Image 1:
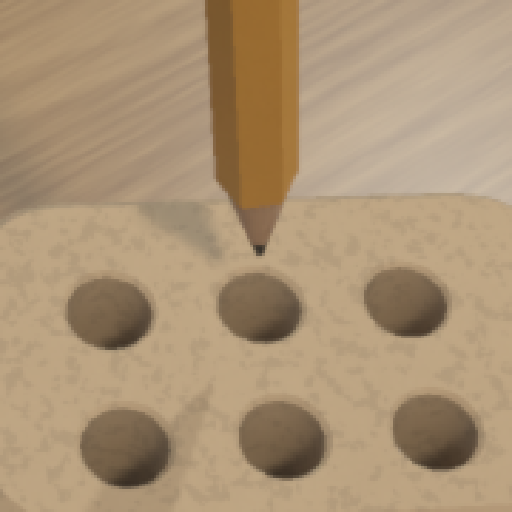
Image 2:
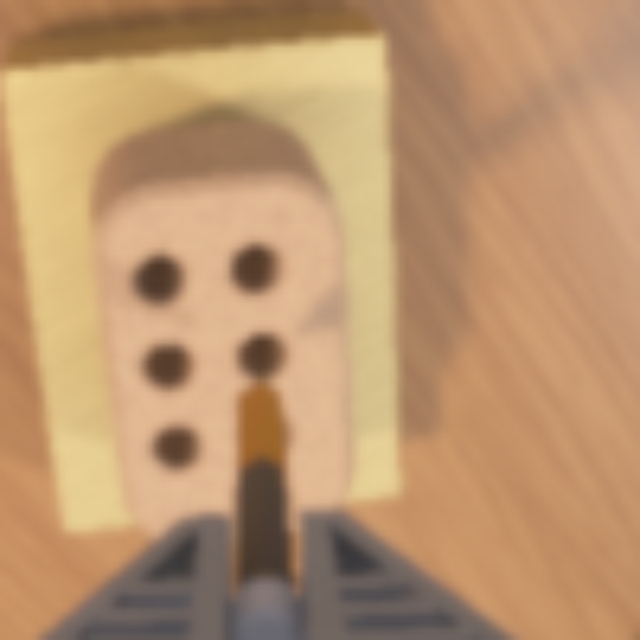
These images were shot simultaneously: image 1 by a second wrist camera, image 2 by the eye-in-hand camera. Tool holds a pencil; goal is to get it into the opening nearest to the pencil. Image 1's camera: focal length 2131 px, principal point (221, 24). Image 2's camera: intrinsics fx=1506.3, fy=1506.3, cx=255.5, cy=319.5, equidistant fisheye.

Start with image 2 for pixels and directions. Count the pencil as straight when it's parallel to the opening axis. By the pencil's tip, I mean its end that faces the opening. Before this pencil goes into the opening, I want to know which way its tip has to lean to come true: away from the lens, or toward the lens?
Toward the lens

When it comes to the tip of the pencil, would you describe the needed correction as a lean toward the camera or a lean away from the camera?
Toward

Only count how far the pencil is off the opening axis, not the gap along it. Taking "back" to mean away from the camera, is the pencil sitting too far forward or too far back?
too far forward

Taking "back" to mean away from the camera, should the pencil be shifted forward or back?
back

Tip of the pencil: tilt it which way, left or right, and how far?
3° to the left
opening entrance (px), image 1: (259, 304)
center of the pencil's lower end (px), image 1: (259, 253)
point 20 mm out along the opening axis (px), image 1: (290, 186)
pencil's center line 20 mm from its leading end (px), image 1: (256, 143)
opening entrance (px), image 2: (262, 356)
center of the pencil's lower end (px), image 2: (259, 377)
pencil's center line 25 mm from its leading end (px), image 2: (261, 428)
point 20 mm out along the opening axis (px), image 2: (276, 412)
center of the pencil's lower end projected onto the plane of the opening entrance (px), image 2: (251, 347)
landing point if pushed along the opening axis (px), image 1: (243, 318)

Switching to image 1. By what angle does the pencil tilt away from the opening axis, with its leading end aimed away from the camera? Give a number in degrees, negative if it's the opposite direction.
8

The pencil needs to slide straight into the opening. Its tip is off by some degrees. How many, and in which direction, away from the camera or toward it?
8 degrees, away from the camera.
